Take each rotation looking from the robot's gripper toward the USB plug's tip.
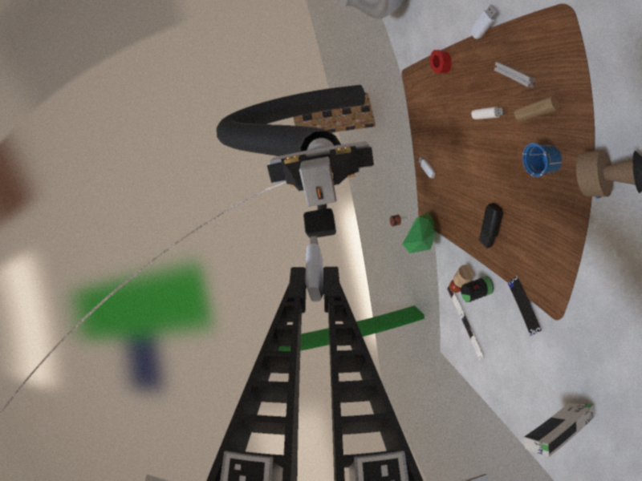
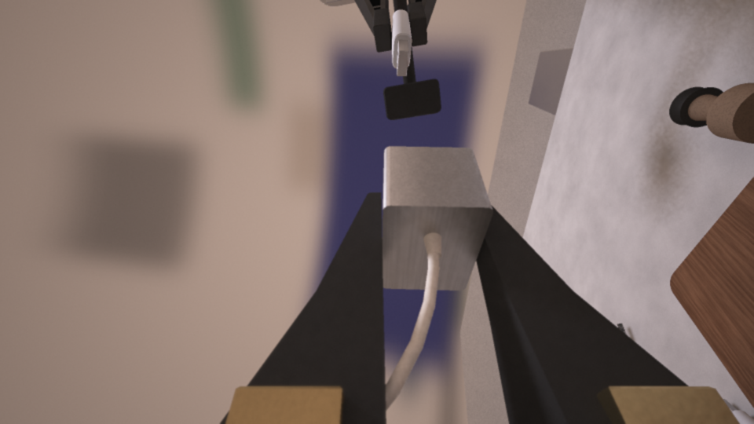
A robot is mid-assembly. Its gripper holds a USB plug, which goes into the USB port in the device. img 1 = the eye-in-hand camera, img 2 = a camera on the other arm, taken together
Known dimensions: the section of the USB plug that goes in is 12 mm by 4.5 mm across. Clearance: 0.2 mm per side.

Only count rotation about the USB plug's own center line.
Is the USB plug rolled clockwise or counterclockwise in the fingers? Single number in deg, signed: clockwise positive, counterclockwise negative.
-11

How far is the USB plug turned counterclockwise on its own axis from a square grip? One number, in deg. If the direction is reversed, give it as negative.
11
